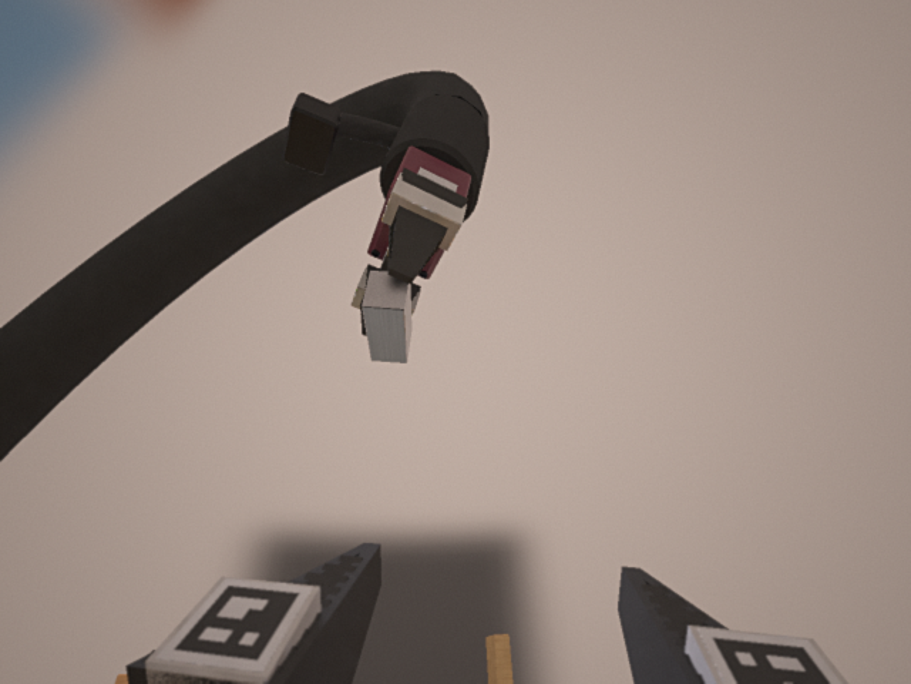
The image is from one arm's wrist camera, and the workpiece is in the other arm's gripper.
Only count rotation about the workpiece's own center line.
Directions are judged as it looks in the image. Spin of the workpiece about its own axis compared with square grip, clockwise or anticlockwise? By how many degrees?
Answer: anticlockwise, 20°
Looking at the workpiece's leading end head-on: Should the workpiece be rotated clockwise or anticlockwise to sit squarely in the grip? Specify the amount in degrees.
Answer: clockwise, 20°
